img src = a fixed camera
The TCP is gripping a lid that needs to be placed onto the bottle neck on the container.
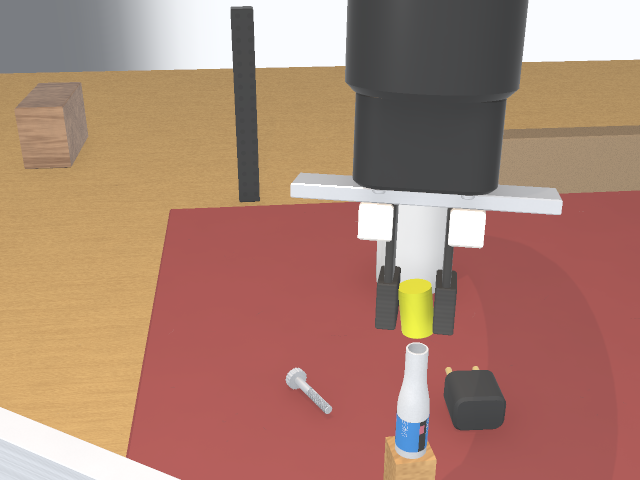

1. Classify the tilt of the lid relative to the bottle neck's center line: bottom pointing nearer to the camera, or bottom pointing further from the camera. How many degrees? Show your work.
If it were straight, the lid would be seen about 58° from end-on
It's seen about 60° from end-on
Its top leans 60 - 58 = 2° further from the camera, so its bottom points nearer to the camera
Final answer: 2 degrees nearer
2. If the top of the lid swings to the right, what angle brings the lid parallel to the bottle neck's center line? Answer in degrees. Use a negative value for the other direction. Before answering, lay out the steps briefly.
Bottom at (418, 330)
20 mm back along its center line: (414, 289)
If it were straight, that would be at (421, 289)
The difference has a component of 6.5 px to the left
At about 2.41 px/mm, that's 6.5 / 2.41 = 2.7 mm
Its top leans asin(2.7 / 20) = 8° that way, so its bottom points to the right
Final answer: 8
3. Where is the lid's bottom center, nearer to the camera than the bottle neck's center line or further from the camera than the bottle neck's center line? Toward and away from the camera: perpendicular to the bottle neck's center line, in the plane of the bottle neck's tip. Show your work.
Bottom at (418, 330), bottle neck at (417, 348)
Gap along the axis ≈ 22.5 mm
Pushed straight on, it lands at (415, 374)
Its miss has a component of 25.7 px nearer to the camera
Scale that way ≈ 1.25 px/mm
Offset = 25.7 / 1.25 = 20.6 mm
Final answer: Nearer
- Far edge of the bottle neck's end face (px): (417, 342)
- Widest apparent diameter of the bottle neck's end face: 23 px
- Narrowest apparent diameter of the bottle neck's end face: 12 px
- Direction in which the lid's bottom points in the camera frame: [0.13, 0.92, 0.38]
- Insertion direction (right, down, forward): [0.00, 0.90, 0.43]
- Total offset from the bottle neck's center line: 20.7 mm
